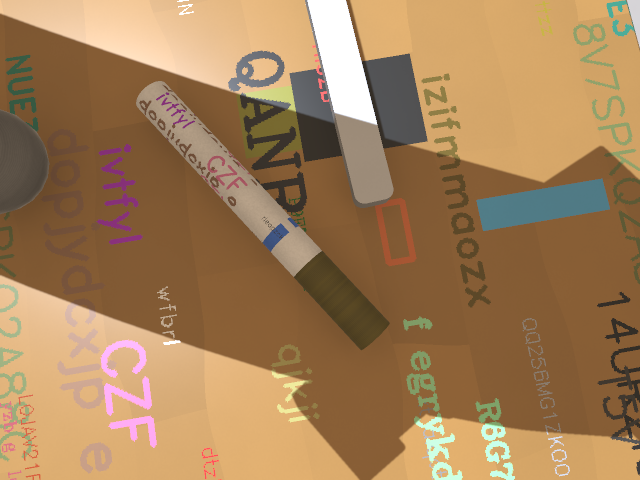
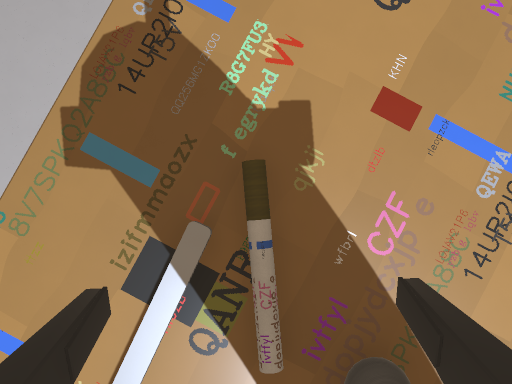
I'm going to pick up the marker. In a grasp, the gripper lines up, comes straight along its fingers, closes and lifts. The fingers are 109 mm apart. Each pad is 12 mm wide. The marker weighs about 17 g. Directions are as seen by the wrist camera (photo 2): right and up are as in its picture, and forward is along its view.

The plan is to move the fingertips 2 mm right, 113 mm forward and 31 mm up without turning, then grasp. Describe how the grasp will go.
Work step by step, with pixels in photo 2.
Open fingertips: (173, 207) and (341, 202)
Their height above the table: 20 mm
Way in: clear.
Between the pads: nothing. They close 2 mm short of it.
Answer: The fingers miss it, and close on air.
